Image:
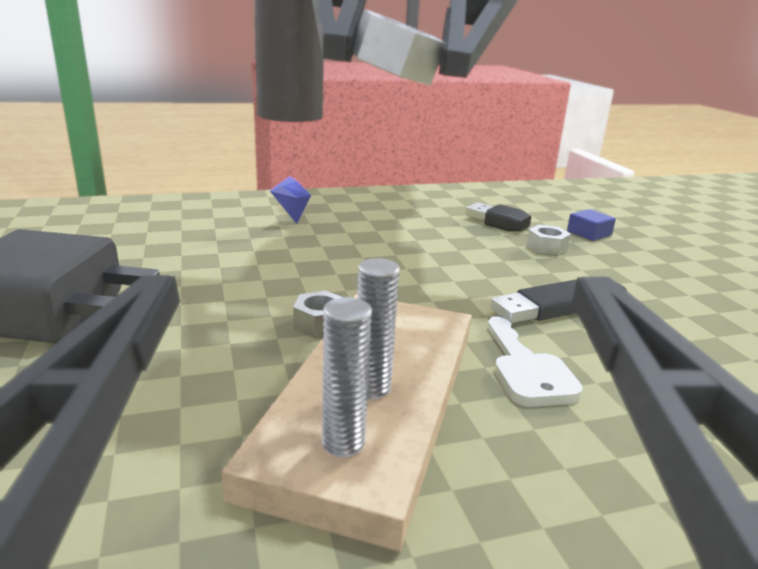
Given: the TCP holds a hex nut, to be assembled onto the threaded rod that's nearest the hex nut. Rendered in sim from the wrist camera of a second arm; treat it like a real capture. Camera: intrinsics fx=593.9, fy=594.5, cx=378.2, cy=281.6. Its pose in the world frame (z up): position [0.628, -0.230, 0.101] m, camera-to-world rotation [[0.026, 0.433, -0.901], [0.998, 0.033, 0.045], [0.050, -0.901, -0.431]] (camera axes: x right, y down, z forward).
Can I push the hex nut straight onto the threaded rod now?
Not yet. Tilt the hex nut's top 17 degrees left, pivoting on its lower end. Shift the hex nut 1.2 mm toward the camera. Then guide it straight on.
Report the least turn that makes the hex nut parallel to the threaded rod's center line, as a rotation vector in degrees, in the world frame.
[17, -1, 0]
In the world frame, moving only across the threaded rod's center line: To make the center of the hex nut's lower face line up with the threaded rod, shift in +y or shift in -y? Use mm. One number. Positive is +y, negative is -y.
-0.1
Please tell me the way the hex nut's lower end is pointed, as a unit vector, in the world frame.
[-0.02, -0.30, -0.95]
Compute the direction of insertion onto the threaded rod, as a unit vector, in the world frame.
[0.00, 0.00, -1.00]
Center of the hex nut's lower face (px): [390, 68]
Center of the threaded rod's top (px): [379, 265]
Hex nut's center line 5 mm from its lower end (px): [398, 44]
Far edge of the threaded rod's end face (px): [379, 257]
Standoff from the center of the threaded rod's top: 43.7 mm
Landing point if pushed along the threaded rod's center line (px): [379, 263]
